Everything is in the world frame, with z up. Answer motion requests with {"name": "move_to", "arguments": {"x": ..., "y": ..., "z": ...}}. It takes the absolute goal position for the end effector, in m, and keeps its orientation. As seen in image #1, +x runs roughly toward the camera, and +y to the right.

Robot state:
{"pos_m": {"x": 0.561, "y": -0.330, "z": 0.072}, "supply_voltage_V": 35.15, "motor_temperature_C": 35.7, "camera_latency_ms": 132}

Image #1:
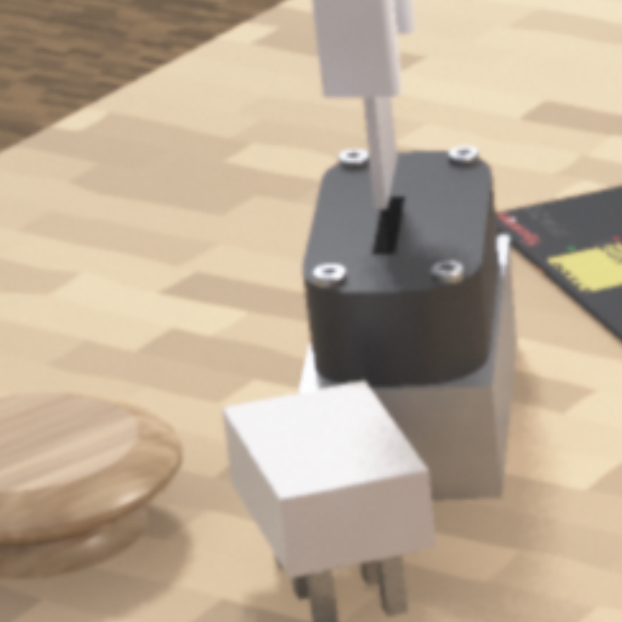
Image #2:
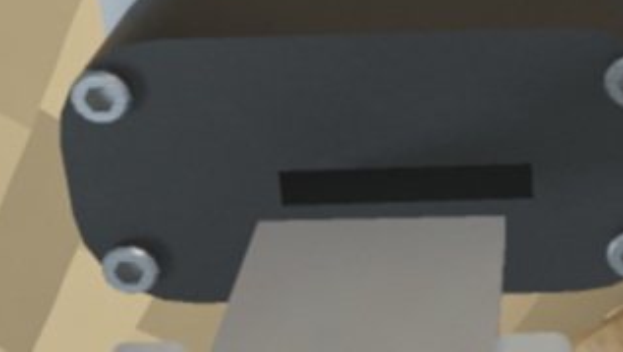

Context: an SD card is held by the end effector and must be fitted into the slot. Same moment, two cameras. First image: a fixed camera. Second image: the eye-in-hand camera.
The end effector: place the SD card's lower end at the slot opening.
{"name": "move_to", "arguments": {"x": 0.563, "y": -0.330, "z": 0.065}}

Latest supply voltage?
35.15 V
